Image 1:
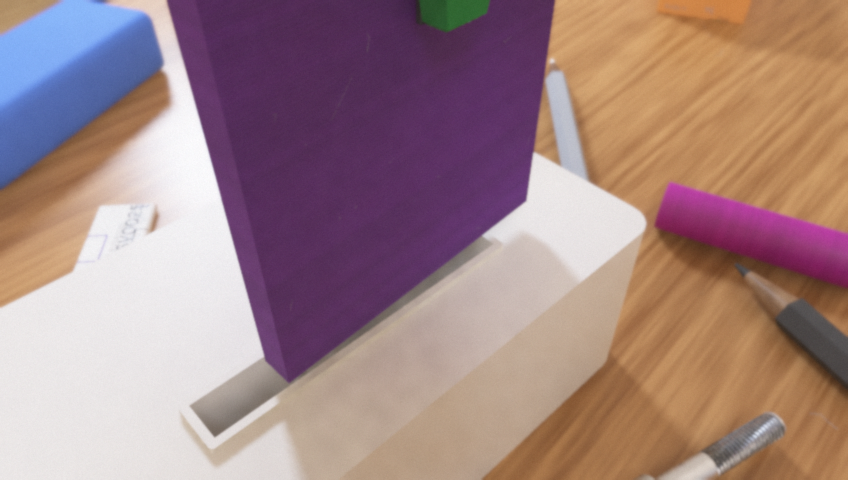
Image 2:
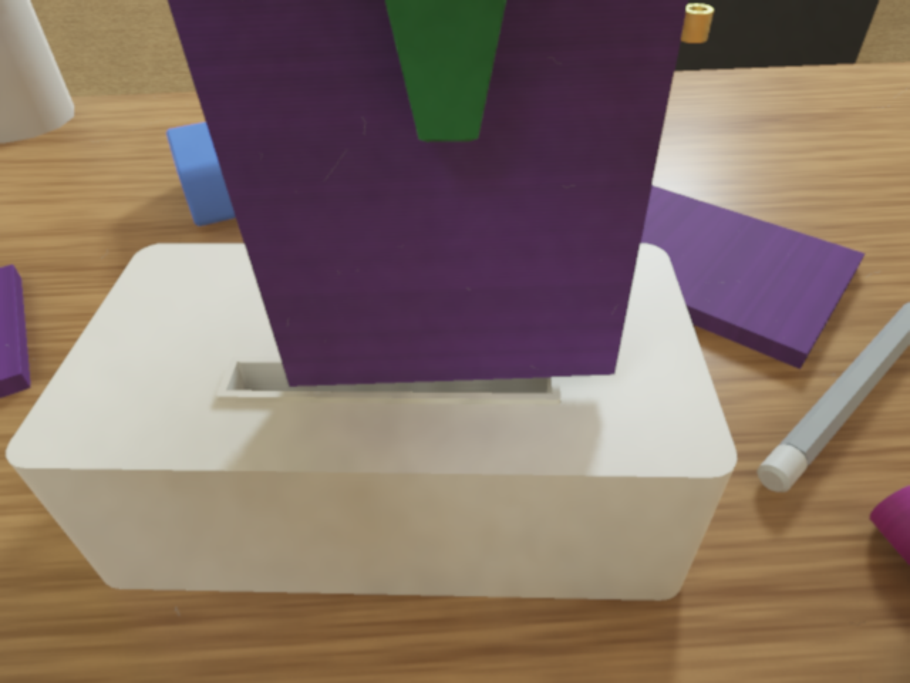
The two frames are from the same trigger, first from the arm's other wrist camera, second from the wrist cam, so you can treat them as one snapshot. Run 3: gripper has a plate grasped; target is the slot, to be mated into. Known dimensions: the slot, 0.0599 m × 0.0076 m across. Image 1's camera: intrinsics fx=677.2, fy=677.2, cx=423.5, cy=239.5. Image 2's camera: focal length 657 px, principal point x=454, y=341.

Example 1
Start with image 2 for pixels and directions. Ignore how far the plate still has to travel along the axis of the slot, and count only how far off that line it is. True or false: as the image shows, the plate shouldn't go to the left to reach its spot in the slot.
False
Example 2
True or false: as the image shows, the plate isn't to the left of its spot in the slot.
True
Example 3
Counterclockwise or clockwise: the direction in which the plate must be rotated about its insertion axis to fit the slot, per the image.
clockwise
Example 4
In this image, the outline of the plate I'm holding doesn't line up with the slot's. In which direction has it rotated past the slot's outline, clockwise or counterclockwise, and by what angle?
Counterclockwise, 3°.
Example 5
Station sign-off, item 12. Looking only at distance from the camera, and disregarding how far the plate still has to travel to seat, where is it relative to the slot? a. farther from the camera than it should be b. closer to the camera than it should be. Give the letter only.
b
